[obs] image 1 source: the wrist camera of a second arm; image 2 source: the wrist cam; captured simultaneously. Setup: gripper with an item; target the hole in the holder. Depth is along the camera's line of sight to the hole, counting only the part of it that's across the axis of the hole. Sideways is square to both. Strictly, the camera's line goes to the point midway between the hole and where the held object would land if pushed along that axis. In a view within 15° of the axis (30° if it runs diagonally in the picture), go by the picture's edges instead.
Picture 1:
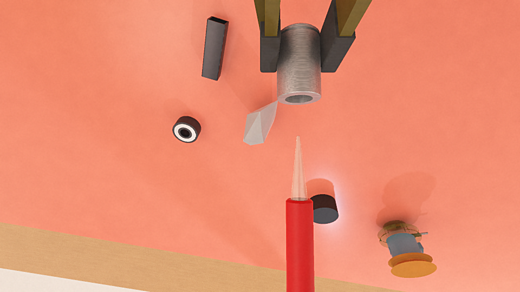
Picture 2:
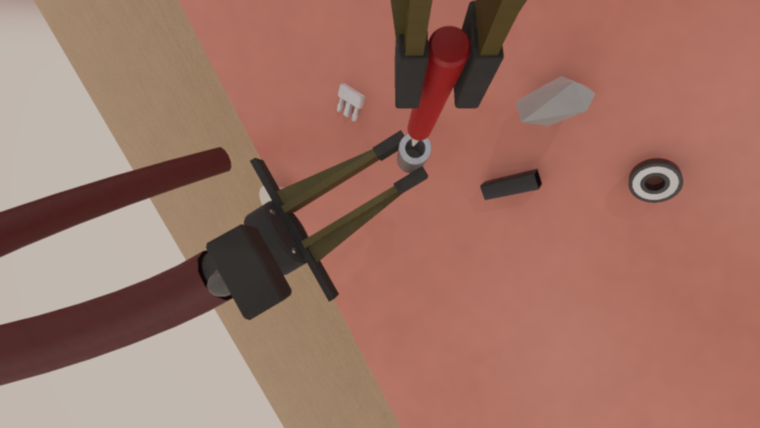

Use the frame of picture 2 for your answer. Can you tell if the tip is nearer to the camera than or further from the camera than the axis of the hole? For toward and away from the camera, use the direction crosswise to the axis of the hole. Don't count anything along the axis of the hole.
Nearer
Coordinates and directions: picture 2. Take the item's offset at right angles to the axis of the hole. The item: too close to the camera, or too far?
Too close
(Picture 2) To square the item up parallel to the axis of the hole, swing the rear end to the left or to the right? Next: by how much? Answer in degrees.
0 degrees
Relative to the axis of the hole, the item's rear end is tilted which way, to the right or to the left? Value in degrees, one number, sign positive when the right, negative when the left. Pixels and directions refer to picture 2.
0
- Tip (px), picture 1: (298, 136)
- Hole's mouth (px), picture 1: (298, 99)
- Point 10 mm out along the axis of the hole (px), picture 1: (299, 117)
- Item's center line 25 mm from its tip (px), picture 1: (299, 187)
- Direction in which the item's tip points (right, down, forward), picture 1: [0.00, -1.00, 0.08]
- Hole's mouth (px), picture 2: (415, 148)
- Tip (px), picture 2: (413, 145)
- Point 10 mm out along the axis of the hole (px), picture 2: (416, 144)
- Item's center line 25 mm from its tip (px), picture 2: (417, 132)
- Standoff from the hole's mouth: 20 mm
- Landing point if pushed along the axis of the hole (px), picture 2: (410, 152)
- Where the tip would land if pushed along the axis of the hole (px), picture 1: (297, 96)
